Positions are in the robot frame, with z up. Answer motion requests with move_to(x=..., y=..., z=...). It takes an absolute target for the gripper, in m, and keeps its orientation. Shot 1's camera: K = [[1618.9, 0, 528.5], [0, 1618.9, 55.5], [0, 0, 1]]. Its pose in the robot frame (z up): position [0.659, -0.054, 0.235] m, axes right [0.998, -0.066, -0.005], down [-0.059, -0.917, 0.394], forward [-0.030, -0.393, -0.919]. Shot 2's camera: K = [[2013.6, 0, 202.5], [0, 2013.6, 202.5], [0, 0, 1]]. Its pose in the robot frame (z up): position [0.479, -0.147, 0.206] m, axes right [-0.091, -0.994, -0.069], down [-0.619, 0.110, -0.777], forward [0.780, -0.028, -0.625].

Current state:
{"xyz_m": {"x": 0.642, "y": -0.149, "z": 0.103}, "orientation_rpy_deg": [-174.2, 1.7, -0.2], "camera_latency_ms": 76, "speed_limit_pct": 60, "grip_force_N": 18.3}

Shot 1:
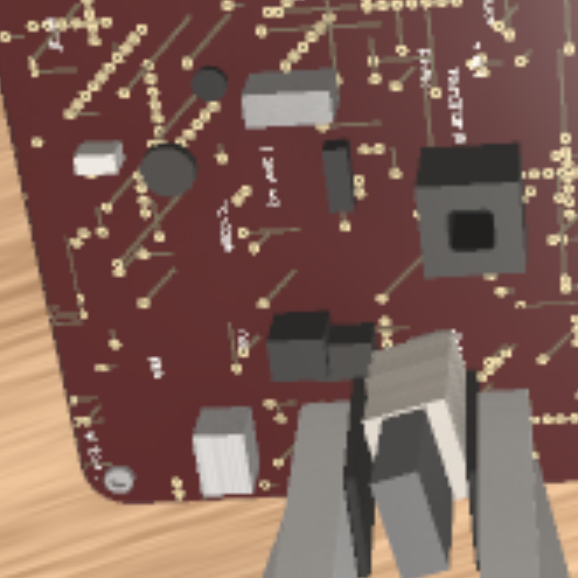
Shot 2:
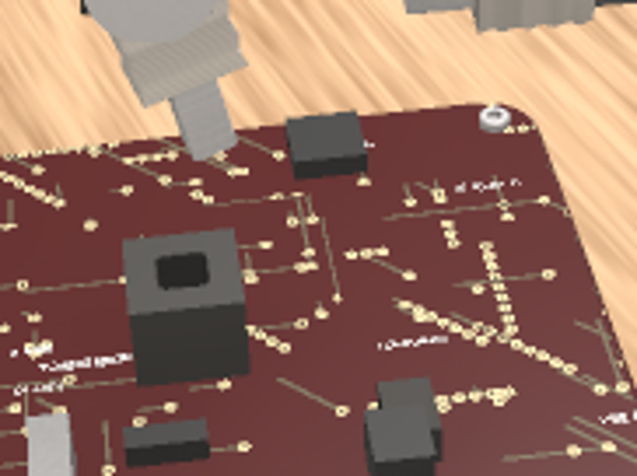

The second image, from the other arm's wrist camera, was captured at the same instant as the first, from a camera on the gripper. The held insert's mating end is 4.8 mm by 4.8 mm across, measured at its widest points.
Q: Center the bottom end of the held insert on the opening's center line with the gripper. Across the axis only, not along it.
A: move_to(x=0.646, y=-0.145, z=0.103)

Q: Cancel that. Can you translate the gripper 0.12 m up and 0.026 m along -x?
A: move_to(x=0.616, y=-0.149, z=0.223)
